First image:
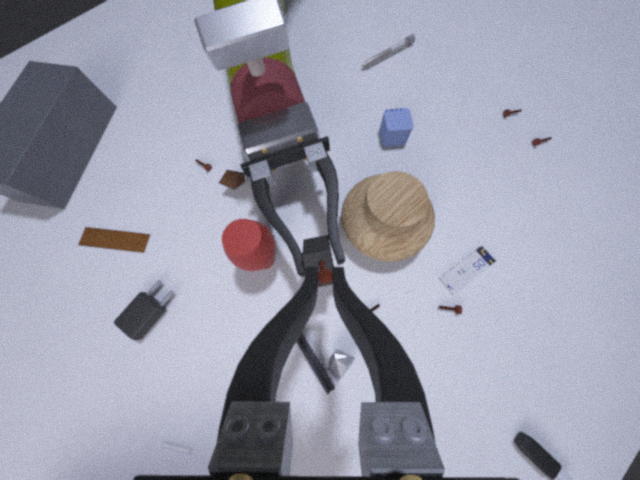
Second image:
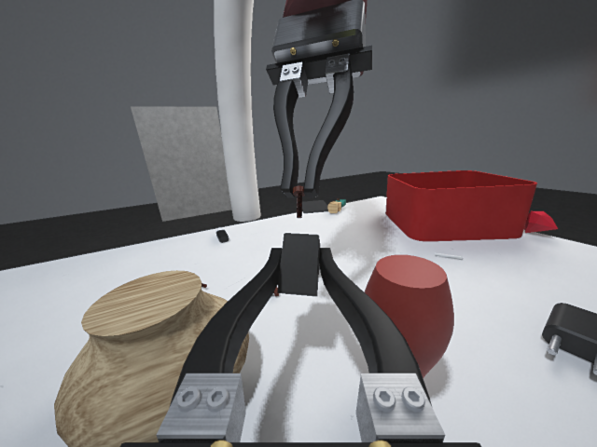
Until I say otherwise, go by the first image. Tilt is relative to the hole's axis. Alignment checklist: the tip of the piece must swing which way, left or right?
right
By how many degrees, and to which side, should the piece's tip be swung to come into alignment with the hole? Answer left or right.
4.3 degrees, right
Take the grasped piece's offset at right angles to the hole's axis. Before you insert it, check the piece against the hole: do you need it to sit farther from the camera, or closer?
Farther
